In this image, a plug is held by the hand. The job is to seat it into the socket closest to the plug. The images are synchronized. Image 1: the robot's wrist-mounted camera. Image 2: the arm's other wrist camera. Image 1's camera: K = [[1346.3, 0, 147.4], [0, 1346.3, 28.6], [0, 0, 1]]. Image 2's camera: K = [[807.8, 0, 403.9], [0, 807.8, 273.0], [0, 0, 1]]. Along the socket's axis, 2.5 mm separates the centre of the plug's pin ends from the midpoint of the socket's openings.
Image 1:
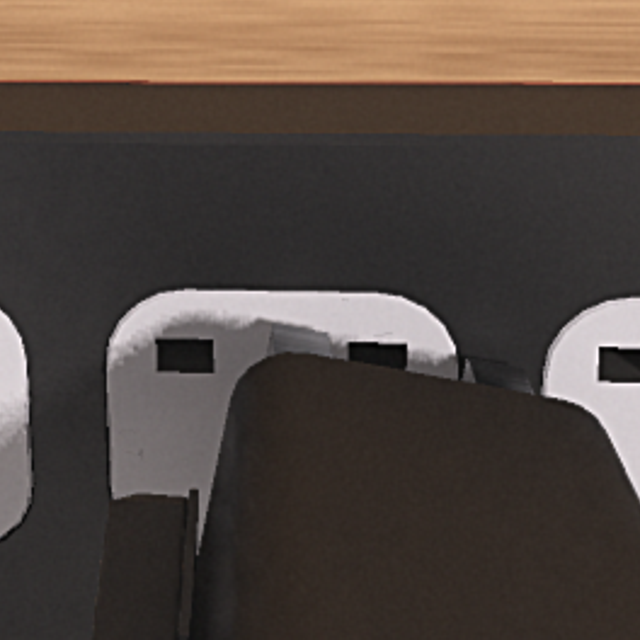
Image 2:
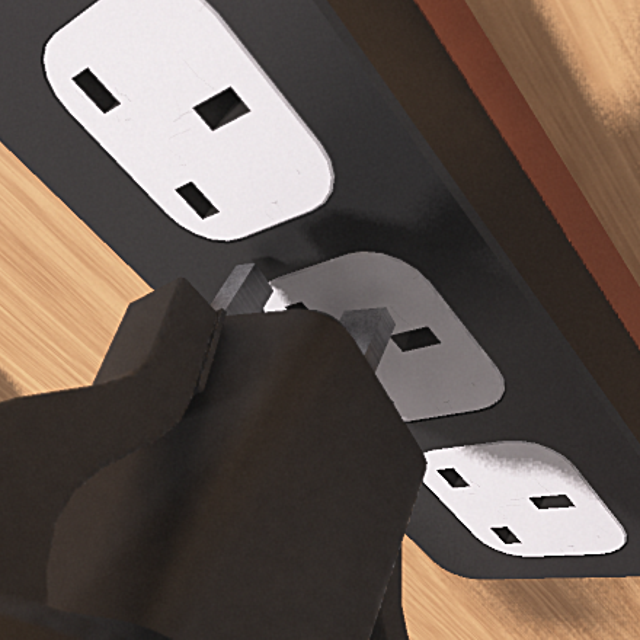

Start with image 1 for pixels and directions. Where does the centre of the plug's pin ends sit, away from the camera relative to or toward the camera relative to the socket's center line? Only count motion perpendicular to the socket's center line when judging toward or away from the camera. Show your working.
Image 1: tip at (375, 432), socket at (280, 431)
Image 2: tip at (332, 318), socket at (381, 347)
Let g be the gap along the axis, d the offset away from image 1's camera, and s the offset to the right in image 1
s ≈ 10.9 mm
In image 1 it looks 0.0 mm out along the axis: 0.53 g + 0.85 d - 0.05 s = 0.0
In image 2 it looks -1.4 mm out along the axis: 0.81 g - 0.48 d - 0.34 s = -1.4
Solving: g = 2.4 mm, d = -0.8 mm
So: Toward
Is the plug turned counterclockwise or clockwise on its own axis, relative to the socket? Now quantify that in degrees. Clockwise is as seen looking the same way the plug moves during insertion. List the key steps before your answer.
Across its tip, its midline runs from (253, 410) to (498, 454)
Matched to the socket, that would run from (251, 431) to (501, 433)
So it's rolled about 11° clockwise
So: Clockwise, 11°
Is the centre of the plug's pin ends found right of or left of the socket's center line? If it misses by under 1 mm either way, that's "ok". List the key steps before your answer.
Tip at (375, 432), socket at (280, 431)
Gap along the axis ≈ 2.5 mm
Pushed straight in, it lands at (374, 420)
Its miss has a component of 94.4 px right
Scale that way ≈ 8.65 px/mm
Offset = 94.4 / 8.65 = 10.9 mm
So: Right
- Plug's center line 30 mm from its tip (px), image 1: (409, 611)
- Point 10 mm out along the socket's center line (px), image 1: (280, 481)
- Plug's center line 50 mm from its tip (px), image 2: (190, 599)
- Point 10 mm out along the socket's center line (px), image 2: (362, 392)
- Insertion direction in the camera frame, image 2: [0.29, -0.69, 0.67]
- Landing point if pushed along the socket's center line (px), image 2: (337, 308)
